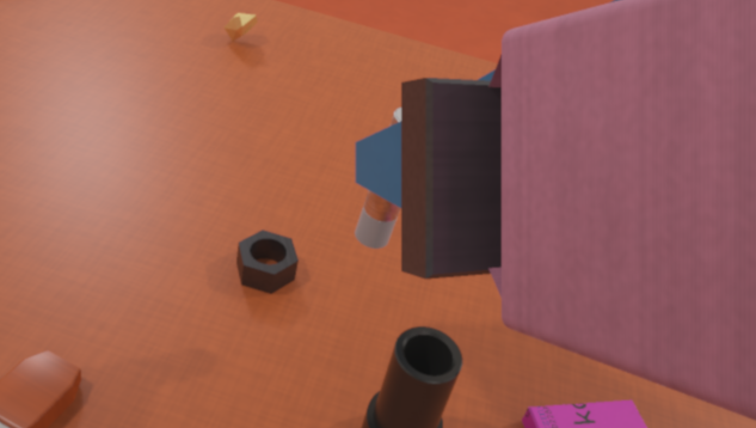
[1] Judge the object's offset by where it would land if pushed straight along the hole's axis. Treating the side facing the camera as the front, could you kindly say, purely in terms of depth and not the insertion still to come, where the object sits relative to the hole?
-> Behind it

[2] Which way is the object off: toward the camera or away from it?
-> Away from the camera, 32.4 mm.

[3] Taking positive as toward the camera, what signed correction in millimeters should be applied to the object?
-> +32.4 mm

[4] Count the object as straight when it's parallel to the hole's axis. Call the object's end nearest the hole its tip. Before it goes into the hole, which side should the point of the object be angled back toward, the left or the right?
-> It should be angled back toward the right.

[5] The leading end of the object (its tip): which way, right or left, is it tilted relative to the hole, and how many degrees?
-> Left, 4°

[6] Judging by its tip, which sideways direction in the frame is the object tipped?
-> Left

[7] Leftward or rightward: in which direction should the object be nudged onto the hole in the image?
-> Rightward
